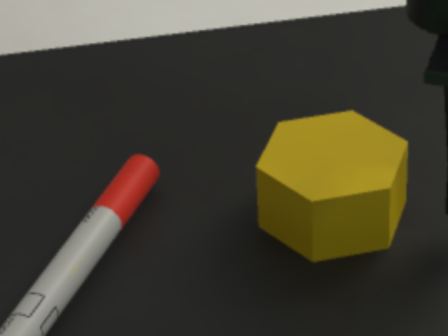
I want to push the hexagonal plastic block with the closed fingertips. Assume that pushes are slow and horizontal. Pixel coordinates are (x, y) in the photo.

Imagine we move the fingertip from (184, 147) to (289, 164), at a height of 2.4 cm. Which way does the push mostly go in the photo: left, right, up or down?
right

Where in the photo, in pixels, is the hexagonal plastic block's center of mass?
(333, 184)

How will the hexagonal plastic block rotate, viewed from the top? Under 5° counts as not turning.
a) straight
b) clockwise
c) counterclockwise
a
